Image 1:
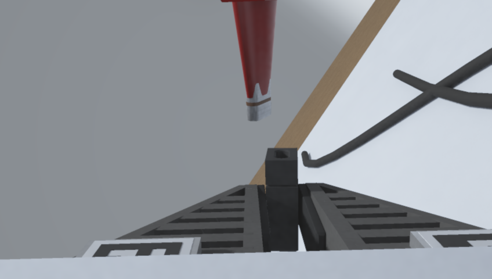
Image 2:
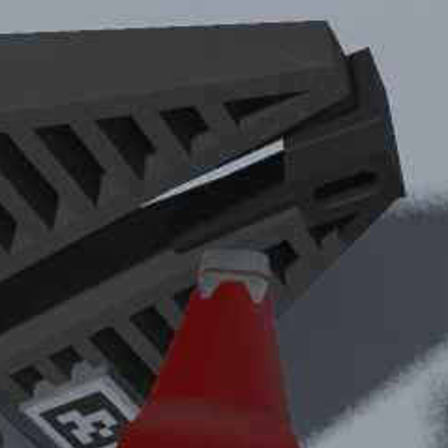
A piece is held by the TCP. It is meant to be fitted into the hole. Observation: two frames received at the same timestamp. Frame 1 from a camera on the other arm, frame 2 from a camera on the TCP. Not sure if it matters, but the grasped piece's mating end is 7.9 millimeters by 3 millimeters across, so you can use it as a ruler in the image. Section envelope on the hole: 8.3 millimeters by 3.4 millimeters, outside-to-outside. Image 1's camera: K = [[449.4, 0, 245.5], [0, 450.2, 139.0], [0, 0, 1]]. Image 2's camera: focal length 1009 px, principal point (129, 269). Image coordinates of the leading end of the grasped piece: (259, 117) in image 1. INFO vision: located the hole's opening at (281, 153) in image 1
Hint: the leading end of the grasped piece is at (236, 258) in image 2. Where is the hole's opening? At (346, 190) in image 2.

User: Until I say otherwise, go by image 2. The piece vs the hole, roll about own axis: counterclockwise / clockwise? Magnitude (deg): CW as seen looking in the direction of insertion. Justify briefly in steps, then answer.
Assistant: Across its tip, its midline runs from (202, 255) to (269, 261)
Matched to the hole, that would run from (205, 266) to (267, 250)
So it's rolled about 25° clockwise
Answer: Clockwise, 25°
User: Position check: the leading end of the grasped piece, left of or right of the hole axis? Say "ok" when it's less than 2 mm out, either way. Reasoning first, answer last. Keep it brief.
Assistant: Tip at (236, 258), hole at (346, 190)
Gap along the axis ≈ 11.6 mm
Pushed straight in, it lands at (236, 195)
Its miss has a component of 109.9 px left
Scale that way ≈ 8.15 px/mm
Offset = 109.9 / 8.15 = 13.5 mm
Answer: Left
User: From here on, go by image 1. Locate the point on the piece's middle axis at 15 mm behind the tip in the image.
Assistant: (257, 48)
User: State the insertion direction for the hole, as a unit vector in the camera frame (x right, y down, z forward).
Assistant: [0.03, 0.98, 0.21]
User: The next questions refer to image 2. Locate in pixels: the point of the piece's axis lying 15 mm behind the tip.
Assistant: (224, 356)
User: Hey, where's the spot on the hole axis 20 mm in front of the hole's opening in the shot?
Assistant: (360, 305)
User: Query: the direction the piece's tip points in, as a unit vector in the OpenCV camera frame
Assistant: [0.15, -0.71, 0.69]
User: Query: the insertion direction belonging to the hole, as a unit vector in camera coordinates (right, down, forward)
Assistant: [0.08, -0.68, 0.73]
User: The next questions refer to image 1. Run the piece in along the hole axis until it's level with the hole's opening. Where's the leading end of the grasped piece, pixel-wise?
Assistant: (260, 167)
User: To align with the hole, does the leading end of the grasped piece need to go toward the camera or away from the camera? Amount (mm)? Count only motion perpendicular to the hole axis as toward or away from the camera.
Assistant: Away, 12.5 mm
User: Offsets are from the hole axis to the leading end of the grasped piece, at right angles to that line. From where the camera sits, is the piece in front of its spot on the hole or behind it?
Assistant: in front
